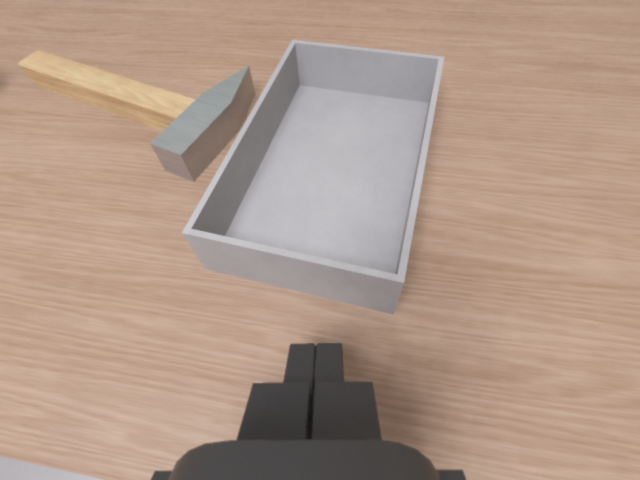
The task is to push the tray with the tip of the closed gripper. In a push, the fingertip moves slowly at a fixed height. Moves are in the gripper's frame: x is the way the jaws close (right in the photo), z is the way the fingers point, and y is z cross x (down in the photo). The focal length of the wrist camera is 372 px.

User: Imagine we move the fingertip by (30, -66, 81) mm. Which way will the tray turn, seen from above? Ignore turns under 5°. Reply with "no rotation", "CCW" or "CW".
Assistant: CCW

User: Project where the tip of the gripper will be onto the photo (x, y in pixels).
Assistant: (363, 186)
